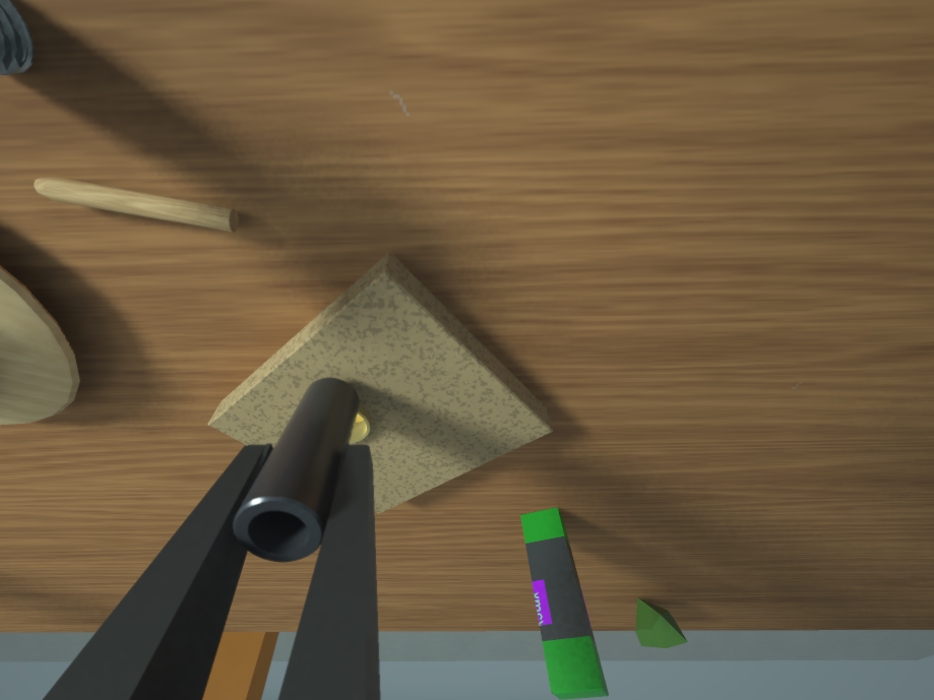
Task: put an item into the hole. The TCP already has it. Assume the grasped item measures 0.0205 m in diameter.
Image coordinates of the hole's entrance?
[340, 425]

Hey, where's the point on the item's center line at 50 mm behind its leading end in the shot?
[292, 499]

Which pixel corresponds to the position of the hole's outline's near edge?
[345, 408]

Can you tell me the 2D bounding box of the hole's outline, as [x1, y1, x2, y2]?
[313, 407, 366, 441]

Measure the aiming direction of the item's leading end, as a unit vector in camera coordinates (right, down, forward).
[-0.05, -0.40, 0.91]

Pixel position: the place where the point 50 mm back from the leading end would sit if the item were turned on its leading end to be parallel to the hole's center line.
[293, 534]

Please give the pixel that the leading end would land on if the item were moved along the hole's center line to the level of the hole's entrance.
[333, 396]

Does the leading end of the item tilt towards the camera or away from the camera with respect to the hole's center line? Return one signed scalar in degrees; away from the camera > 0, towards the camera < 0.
17

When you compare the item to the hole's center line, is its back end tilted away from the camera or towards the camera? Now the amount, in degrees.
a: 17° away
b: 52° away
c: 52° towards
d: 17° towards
d

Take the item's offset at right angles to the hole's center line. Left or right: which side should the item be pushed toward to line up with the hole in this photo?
right

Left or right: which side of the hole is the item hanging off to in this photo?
left

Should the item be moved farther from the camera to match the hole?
Yes

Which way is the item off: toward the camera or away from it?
Toward the camera, 16.4 mm.

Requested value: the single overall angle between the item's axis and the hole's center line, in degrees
17°
